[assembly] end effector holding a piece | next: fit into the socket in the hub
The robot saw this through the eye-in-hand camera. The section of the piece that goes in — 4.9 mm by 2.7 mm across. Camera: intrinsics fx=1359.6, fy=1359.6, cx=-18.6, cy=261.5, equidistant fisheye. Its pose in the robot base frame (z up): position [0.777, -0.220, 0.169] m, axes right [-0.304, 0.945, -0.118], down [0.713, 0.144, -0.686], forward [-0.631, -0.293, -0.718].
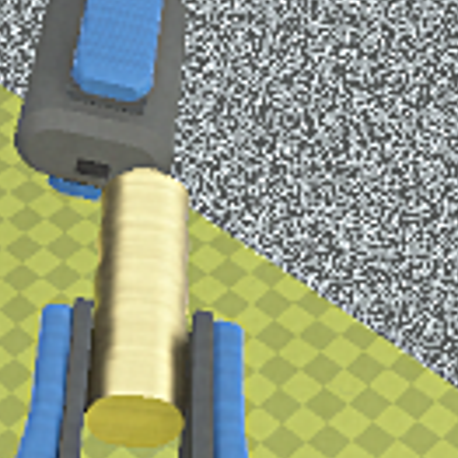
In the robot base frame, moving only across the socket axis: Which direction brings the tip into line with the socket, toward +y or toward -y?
-y
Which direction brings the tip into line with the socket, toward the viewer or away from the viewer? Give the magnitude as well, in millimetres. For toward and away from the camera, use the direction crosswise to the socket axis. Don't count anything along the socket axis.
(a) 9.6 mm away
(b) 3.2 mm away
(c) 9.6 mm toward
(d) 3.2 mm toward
a
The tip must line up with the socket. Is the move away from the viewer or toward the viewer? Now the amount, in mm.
Away, 9.6 mm
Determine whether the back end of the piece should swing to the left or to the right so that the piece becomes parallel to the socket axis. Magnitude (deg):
Left, 3.1 deg
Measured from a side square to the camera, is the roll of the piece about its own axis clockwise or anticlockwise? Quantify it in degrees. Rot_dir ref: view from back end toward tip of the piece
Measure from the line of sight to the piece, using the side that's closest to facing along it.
Unclear from this view: somewhere between 19.0 deg clockwise and 15.0 deg anticlockwise. A closer look or another angle would help.
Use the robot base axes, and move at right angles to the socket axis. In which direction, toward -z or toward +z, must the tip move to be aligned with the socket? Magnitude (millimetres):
-z, 8.2 mm
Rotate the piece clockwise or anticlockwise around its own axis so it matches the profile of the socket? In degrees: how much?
Can't tell exactly from this view: probably between 19.0 deg clockwise and 14.0 deg anticlockwise. A closer look or another angle would help.
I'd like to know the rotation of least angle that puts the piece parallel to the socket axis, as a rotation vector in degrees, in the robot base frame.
[0, 1, -3]
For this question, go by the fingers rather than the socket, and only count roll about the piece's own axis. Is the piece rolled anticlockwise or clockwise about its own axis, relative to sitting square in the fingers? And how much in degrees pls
Unclear from this view: probably between 28.0 deg clockwise and 5.0 deg anticlockwise. A closer look or another angle would help.
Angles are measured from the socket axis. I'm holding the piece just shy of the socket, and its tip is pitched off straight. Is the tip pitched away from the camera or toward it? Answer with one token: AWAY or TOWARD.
AWAY
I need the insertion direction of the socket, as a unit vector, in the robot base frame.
[-0.99, -0.14, -0.04]
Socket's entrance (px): (92, 169)
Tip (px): (146, 172)
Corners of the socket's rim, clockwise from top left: (77, 158), (111, 165), (107, 179), (74, 172)
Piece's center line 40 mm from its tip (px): (136, 383)
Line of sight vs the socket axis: 41.0 deg
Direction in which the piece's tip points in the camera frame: [0.12, -0.68, 0.73]
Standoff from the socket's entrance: 10.0 mm
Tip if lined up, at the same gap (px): (85, 213)
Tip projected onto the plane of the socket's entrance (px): (152, 128)
